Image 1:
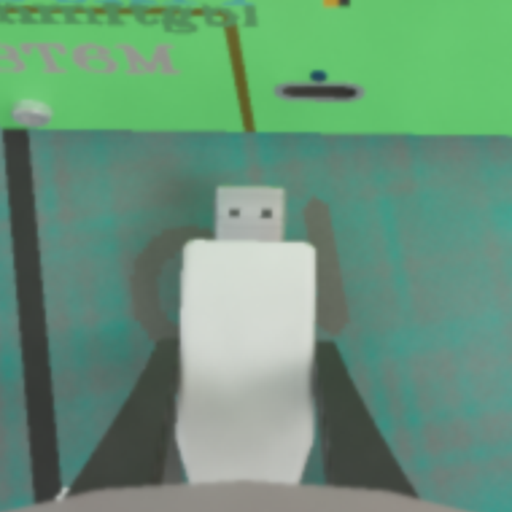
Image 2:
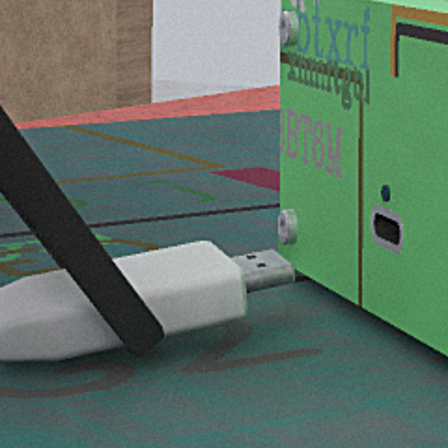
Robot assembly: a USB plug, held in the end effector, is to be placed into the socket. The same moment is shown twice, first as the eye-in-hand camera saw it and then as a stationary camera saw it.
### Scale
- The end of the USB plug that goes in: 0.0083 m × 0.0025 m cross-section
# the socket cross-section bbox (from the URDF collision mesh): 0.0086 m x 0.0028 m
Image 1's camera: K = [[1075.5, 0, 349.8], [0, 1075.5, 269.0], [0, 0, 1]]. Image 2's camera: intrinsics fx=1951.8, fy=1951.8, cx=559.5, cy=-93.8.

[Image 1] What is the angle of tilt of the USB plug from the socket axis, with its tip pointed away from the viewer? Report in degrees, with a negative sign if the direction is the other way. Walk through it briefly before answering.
If it were straight, the USB plug would be seen about 68° from end-on
It's seen about 75° from end-on
Its tail end leans 75 - 68 = 7° away from the viewer, so its tip points toward the viewer
Final answer: -7
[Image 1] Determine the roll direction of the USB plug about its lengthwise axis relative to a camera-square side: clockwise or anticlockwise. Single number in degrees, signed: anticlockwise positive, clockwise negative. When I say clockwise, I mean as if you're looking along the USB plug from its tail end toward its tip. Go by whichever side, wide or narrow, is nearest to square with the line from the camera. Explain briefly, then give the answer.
Across its tip, its midline runs from (215, 187) to (286, 189)
Square to the camera, that would run from (215, 187) to (286, 189)
So it's rolled about 0°
Final answer: 0
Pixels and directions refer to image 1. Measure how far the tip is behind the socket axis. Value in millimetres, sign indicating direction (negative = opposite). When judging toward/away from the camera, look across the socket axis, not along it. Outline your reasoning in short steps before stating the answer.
Image 1: tip at (251, 188), socket at (319, 91)
Image 2: tip at (284, 265), socket at (387, 228)
Let g be the gap along the axis, d the offset away from image 1's camera, and s the offset to the right in image 1
s ≈ -7.5 mm
In image 1 it looks 11.3 mm out along the axis: 0.89 g + 0.46 d + 0.02 s = 11.3
In image 2 it looks 3.3 mm across the axis (down is positive): 0.97 d + 0.25 s = 3.3
Solving: g = 10.1 mm, d = 5.3 mm
Final answer: +5.3
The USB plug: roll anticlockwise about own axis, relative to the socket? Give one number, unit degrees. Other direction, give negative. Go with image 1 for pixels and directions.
-5
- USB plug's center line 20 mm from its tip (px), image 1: (247, 359)
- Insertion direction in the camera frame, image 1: [0.01, -0.95, 0.31]
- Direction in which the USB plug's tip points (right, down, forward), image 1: [0.00, -0.98, 0.19]
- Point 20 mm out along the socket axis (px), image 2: (222, 242)
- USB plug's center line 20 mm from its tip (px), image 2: (118, 301)
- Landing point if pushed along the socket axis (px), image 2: (363, 258)
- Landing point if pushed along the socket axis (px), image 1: (254, 110)
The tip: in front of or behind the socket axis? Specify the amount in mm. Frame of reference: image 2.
8.7 mm behind
